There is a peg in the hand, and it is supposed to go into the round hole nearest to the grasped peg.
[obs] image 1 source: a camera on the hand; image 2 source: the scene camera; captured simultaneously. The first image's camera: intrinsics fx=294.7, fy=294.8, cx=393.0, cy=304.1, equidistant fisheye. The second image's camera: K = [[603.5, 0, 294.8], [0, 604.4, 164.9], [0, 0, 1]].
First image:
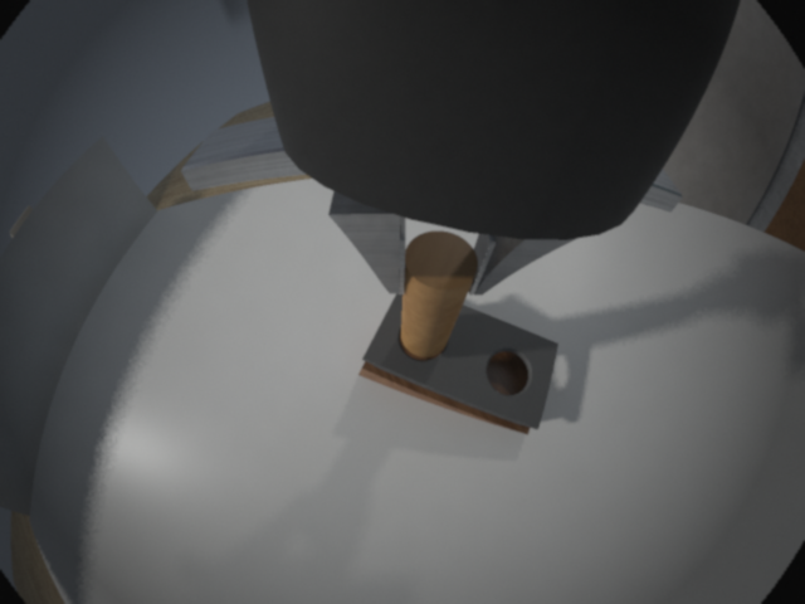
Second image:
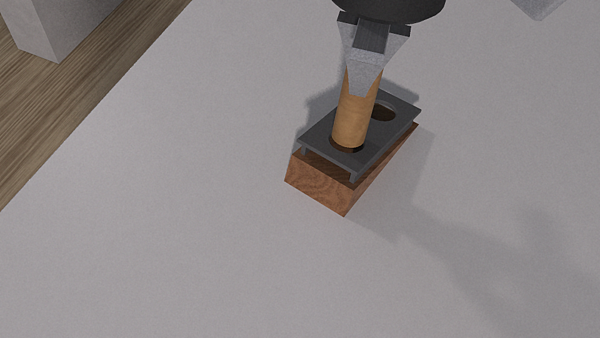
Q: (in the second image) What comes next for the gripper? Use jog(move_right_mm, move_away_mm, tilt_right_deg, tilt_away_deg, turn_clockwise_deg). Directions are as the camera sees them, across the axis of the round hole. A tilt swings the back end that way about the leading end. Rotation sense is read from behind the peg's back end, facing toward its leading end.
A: jog(-0.1, -0.2, 0, 0, 0)
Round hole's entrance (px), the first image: [423, 337]
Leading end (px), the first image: [424, 334]
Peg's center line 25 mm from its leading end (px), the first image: [431, 305]
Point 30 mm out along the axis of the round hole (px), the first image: [431, 302]
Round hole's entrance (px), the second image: [346, 140]
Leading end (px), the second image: [348, 136]
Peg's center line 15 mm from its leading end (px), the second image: [352, 116]
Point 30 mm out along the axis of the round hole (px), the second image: [356, 99]
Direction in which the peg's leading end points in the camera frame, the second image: [-0.12, 0.72, 0.68]
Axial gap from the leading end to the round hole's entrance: 3.1 mm
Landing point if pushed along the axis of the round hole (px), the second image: [347, 140]
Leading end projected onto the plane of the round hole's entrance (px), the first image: [423, 337]
